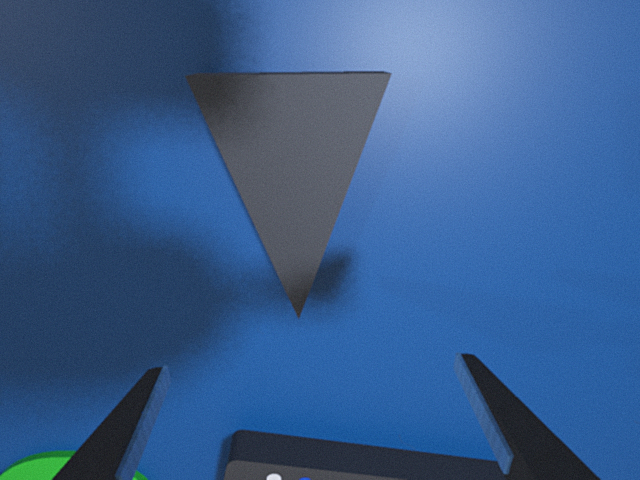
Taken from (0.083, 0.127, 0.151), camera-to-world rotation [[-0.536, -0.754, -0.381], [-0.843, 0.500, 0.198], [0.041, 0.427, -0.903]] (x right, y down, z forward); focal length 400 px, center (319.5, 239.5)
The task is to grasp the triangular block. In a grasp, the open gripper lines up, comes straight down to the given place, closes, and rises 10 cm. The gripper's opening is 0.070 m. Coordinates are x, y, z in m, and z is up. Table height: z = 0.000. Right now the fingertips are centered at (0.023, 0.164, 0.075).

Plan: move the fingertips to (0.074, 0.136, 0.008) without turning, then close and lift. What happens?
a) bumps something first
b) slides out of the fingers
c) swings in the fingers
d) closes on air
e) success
e
